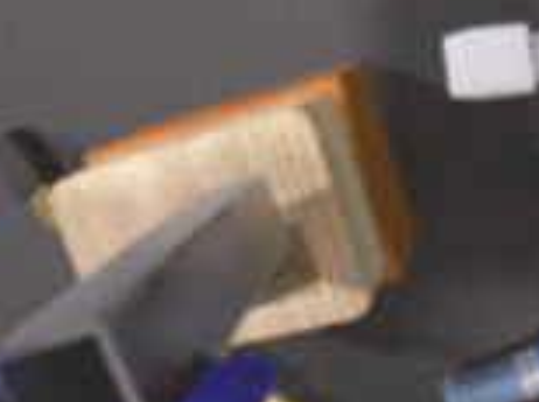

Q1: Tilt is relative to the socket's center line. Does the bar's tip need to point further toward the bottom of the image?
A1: No
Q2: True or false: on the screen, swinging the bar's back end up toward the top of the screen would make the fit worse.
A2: True
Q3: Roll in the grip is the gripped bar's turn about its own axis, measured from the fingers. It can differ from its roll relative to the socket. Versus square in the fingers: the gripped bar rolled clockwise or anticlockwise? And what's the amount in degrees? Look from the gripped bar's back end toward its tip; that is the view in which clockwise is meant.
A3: 16 deg anticlockwise
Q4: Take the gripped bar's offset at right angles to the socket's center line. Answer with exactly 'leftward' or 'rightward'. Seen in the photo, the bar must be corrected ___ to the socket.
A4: rightward
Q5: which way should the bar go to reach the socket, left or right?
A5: right
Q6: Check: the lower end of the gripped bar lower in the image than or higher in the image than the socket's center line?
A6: higher
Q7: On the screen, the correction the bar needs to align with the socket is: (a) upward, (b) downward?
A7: (b) downward
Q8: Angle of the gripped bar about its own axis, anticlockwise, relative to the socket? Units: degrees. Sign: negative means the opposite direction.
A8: +2
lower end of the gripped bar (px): (241, 221)
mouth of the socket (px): (275, 268)
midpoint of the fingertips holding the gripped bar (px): (127, 366)
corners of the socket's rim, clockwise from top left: (227, 241), (299, 223), (324, 295), (253, 312)
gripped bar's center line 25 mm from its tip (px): (205, 260)
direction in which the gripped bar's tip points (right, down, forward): [-0.02, -0.21, 0.98]
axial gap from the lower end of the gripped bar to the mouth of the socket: 7.7 mm
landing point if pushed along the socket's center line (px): (253, 209)
